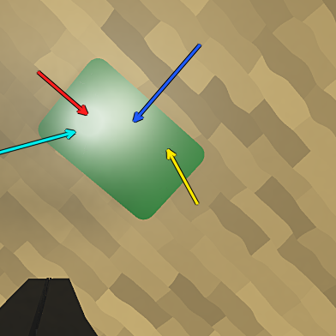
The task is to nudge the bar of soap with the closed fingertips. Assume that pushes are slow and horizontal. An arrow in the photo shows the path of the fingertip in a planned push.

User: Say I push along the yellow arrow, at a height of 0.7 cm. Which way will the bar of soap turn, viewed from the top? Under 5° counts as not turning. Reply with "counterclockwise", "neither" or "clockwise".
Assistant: counterclockwise

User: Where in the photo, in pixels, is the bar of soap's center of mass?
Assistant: (119, 141)

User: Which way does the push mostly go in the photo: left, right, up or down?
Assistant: up

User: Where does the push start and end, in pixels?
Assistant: From (197, 203) to (168, 150)
